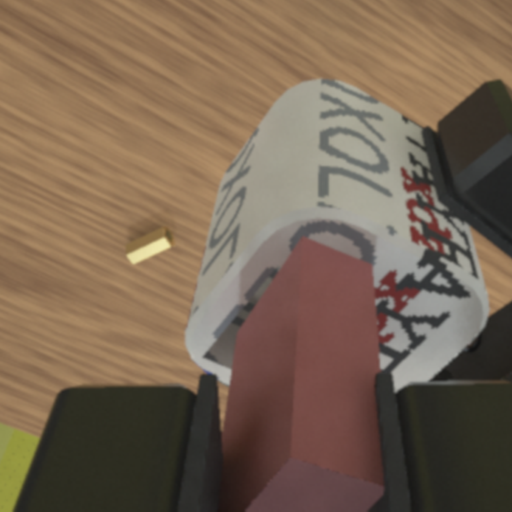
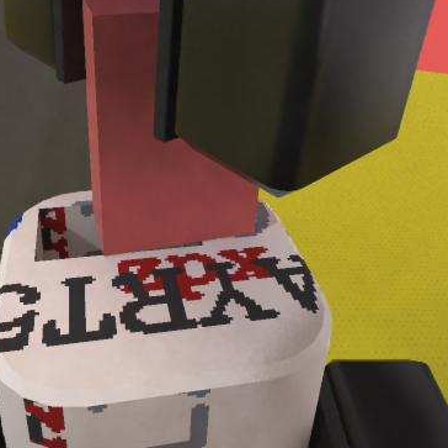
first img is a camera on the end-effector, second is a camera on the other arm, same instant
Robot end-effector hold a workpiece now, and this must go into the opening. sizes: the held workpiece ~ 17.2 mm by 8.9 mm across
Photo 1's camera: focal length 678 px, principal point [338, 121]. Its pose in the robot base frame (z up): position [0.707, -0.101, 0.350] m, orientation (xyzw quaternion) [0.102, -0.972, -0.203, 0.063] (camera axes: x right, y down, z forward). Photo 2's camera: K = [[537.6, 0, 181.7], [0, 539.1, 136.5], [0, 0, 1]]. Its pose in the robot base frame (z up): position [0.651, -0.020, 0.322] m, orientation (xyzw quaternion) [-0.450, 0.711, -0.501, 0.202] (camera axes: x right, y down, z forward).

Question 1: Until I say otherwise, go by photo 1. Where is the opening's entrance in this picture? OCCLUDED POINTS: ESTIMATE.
[273, 329]
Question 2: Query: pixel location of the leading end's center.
[302, 299]
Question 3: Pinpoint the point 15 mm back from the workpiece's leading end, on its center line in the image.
[297, 413]
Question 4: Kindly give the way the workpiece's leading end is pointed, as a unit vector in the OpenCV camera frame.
[-0.01, -0.51, 0.86]
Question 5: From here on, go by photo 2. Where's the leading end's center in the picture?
[171, 221]
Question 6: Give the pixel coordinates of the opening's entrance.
[117, 226]
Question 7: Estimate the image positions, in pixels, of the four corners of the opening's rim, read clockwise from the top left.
[38, 208], [186, 196], [203, 245], [34, 261]
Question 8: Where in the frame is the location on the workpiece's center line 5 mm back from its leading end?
[172, 184]
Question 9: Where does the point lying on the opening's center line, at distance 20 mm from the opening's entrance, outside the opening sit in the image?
[112, 60]
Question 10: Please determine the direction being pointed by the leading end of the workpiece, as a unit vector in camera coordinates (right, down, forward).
[-0.03, 0.89, 0.45]
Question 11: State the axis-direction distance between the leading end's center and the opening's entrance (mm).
0.1
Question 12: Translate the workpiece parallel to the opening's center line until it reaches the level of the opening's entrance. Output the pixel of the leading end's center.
[171, 222]
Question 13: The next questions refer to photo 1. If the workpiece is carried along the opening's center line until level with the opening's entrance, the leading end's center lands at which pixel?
[302, 298]
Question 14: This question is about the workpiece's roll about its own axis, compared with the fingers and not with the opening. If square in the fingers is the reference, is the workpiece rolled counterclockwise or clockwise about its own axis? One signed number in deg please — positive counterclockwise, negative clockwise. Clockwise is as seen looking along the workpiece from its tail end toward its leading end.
-26
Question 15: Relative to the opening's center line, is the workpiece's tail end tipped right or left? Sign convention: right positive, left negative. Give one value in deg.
0
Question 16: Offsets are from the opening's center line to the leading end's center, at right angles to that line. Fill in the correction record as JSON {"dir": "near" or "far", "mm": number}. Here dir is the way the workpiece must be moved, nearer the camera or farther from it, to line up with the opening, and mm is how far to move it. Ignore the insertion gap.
{"dir": "far", "mm": 5.4}
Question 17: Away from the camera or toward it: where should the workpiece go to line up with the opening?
Away from it
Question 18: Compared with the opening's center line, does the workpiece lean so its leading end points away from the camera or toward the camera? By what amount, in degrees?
0 degrees
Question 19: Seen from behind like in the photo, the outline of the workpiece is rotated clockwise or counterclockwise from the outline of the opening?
counterclockwise
